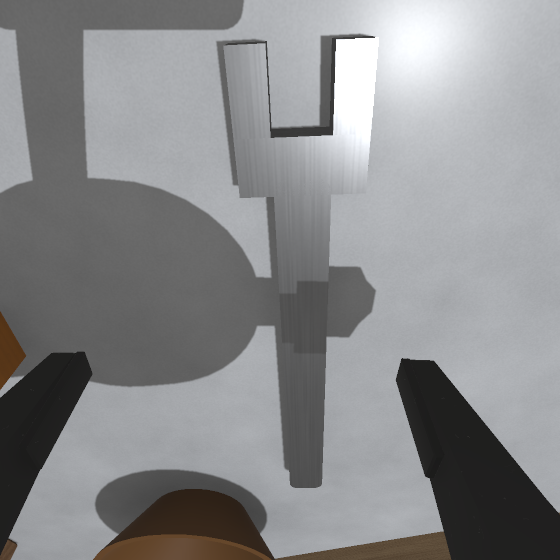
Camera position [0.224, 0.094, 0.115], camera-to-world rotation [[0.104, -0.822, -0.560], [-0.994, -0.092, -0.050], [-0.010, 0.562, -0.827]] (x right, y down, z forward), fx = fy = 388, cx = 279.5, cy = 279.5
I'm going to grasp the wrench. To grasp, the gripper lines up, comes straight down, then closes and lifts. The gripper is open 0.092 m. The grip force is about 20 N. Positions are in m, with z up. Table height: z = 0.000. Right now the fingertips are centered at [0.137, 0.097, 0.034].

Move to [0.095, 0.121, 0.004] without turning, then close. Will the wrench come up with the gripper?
No

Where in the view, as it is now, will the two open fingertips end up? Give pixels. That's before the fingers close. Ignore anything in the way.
[77, 376] and [297, 381]

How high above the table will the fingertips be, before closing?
0.004 m
